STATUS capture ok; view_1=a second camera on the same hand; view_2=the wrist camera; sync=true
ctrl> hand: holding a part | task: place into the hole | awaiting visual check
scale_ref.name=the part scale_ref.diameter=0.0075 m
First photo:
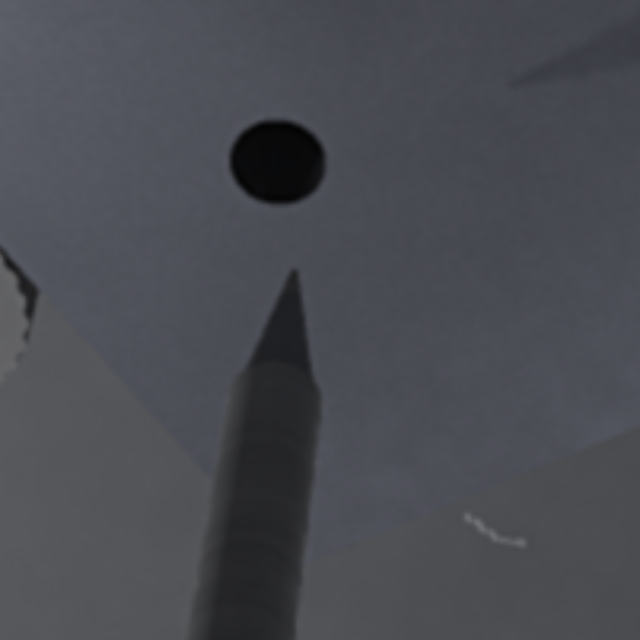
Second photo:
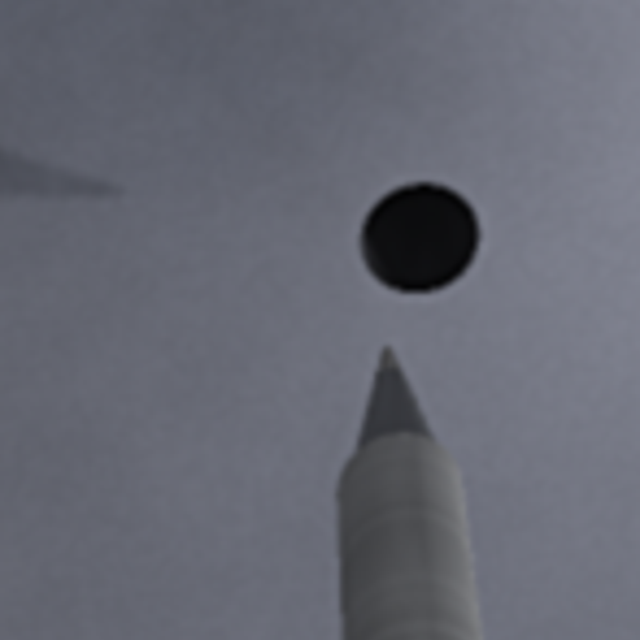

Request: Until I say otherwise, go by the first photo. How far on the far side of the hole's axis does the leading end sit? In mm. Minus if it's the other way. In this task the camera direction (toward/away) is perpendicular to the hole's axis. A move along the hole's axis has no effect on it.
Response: -2.3
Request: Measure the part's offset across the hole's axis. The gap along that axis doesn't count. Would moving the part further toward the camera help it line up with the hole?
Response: No
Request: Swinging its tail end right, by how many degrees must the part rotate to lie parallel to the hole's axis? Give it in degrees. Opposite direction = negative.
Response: 1.1
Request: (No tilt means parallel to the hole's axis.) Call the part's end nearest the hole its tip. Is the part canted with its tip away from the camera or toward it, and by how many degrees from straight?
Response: Tip away from the camera, 2.5°
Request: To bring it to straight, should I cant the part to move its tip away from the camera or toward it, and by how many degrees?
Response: Tip toward the camera, 2.5°
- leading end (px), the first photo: (294, 272)
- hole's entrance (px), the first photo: (277, 163)
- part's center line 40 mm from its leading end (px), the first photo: (245, 602)
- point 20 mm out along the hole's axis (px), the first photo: (259, 298)
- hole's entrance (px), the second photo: (420, 238)
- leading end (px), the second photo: (387, 350)
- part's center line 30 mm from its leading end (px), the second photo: (409, 608)
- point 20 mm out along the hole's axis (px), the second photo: (440, 354)
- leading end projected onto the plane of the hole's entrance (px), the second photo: (373, 241)
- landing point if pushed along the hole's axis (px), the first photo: (308, 144)
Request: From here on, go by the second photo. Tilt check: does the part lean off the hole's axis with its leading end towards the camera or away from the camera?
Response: towards
